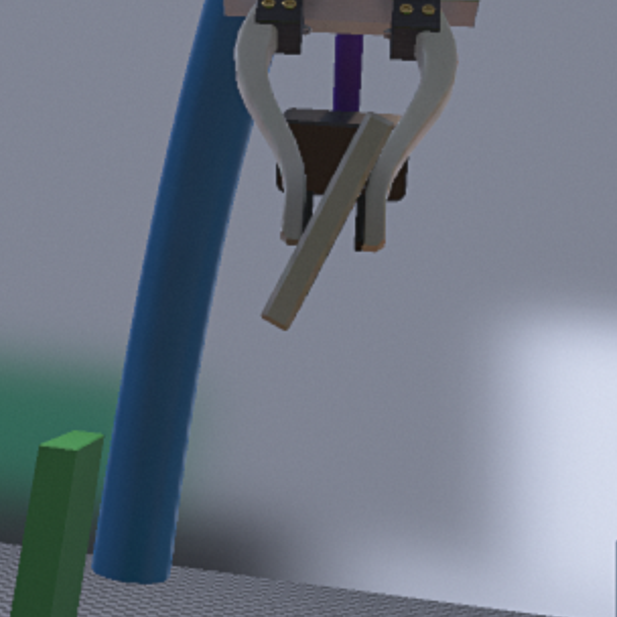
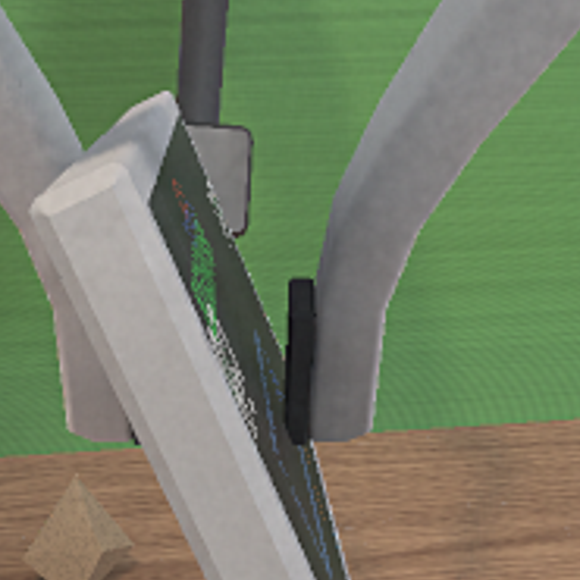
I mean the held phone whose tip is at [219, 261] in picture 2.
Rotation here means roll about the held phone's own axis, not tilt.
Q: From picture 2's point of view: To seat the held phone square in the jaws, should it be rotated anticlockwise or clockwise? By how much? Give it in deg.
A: Clockwise, 24°
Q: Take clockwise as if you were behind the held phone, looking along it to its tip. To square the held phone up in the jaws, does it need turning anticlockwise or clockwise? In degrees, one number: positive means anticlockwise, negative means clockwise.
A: -24
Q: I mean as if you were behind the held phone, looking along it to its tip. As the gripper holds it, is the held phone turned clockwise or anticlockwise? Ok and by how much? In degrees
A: Anticlockwise, 24°
